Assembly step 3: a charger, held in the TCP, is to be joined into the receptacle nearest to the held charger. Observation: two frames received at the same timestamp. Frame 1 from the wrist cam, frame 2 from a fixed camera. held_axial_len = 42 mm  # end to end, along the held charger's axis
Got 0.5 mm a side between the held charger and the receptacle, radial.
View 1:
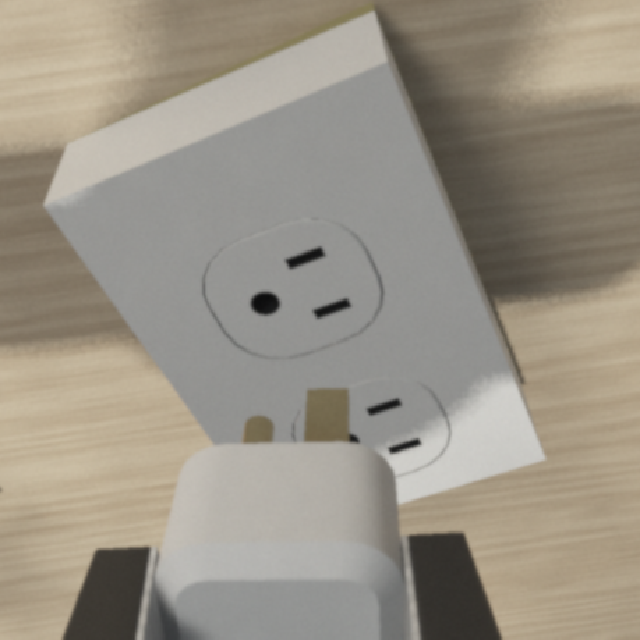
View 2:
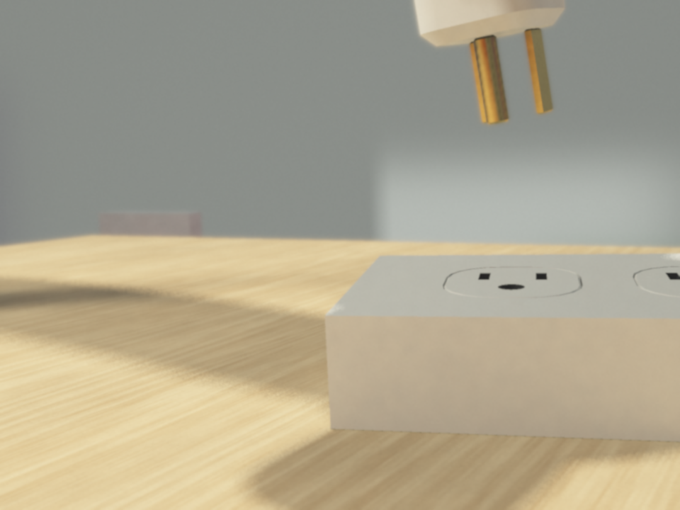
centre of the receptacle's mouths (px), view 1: (293,293)
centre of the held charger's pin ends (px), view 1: (297,424)
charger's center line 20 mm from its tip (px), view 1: (290,513)
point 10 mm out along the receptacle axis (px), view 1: (294,325)
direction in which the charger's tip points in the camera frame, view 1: [0.04, -0.50, 0.87]
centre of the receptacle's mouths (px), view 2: (512,281)
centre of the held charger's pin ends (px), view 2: (508,120)
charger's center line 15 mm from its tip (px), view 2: (497,49)
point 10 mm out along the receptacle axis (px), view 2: (511,236)
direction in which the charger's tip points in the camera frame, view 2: [0.19, 0.97, 0.16]
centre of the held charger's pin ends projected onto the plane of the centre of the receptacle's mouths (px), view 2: (510,281)
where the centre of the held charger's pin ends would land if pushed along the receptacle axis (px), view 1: (293,292)
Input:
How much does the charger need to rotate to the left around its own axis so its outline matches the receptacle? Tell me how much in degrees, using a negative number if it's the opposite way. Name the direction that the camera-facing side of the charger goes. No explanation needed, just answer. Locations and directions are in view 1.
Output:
20
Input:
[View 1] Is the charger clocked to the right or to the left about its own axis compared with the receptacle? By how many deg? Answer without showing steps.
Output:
20° right
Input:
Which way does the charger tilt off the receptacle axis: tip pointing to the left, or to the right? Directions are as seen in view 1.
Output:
right
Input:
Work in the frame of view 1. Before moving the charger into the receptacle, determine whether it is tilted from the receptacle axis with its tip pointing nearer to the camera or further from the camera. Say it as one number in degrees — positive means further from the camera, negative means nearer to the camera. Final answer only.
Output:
7
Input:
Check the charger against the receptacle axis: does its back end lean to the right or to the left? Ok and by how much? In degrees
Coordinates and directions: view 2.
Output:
8° left
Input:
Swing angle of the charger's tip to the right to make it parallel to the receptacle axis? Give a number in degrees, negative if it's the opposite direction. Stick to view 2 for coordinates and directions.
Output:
-8
